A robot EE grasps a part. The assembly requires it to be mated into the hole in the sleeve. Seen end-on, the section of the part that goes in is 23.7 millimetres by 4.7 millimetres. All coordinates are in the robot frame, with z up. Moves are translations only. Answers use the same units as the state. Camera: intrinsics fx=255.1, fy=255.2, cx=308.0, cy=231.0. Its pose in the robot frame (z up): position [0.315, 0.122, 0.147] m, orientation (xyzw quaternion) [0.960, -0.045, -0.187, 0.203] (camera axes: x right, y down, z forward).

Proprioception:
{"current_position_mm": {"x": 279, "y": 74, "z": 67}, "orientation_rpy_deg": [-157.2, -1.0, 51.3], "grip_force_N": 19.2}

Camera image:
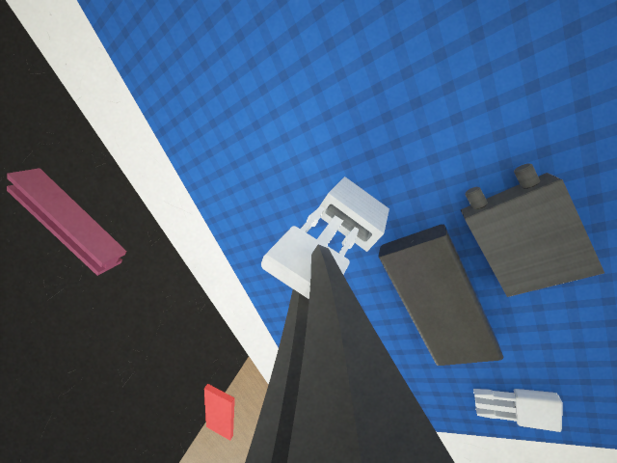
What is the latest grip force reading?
19.2 N
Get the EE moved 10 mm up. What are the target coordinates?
{"x": 279, "y": 74, "z": 77}
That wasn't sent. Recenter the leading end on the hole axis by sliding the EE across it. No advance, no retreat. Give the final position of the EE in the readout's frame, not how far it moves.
{"x": 284, "y": 72, "z": 67}
